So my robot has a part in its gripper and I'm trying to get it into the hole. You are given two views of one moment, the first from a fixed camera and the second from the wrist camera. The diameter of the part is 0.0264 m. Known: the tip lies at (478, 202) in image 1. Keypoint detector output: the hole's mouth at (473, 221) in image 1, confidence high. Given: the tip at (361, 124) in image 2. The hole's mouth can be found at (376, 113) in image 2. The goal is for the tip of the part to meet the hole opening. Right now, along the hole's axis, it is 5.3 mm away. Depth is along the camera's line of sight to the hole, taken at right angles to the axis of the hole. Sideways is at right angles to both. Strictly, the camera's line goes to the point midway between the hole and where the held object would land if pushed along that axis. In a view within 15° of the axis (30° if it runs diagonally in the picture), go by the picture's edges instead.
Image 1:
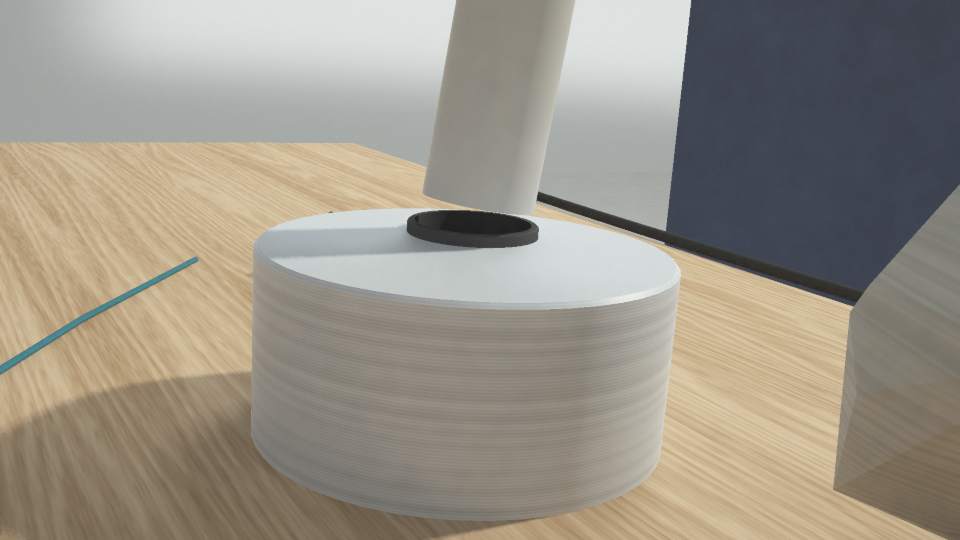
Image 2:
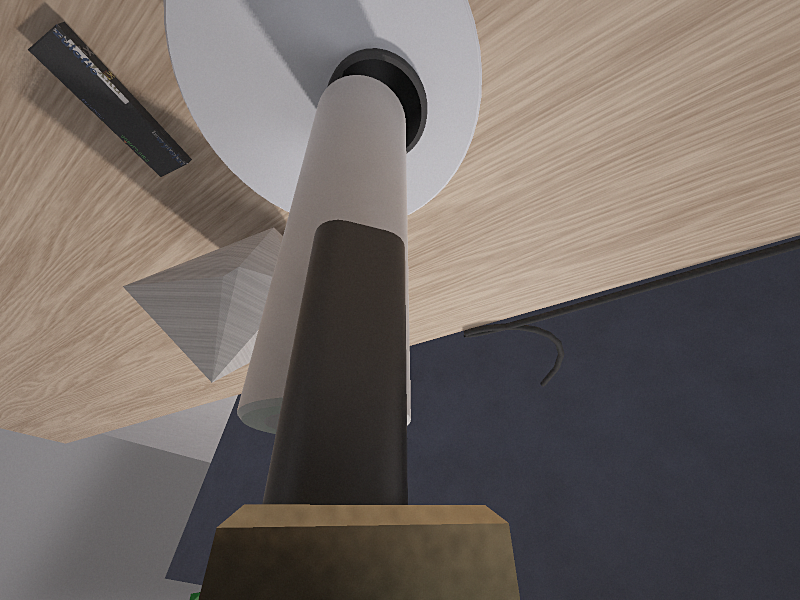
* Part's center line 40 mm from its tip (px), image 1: (510, 29)
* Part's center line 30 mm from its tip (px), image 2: (354, 190)
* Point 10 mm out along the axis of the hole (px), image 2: (372, 128)
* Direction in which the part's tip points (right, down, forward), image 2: [0.00, -0.84, 0.54]
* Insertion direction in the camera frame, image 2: [0.07, -0.77, 0.63]
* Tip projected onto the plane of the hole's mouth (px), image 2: (364, 117)
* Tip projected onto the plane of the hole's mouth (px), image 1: (476, 225)
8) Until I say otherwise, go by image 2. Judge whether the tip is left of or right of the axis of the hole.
Left
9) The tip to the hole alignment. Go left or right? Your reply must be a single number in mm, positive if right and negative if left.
3
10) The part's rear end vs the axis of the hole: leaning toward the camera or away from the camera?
Away
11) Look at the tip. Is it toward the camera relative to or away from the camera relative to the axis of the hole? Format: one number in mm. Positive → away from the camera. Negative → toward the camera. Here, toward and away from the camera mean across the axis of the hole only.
2
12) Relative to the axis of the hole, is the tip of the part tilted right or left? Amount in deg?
Left, 6°
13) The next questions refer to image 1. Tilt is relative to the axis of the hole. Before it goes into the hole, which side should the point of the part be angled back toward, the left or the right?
It should be angled back toward the right.
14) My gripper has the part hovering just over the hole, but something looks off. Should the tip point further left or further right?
Further right.
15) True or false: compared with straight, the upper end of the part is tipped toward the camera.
False
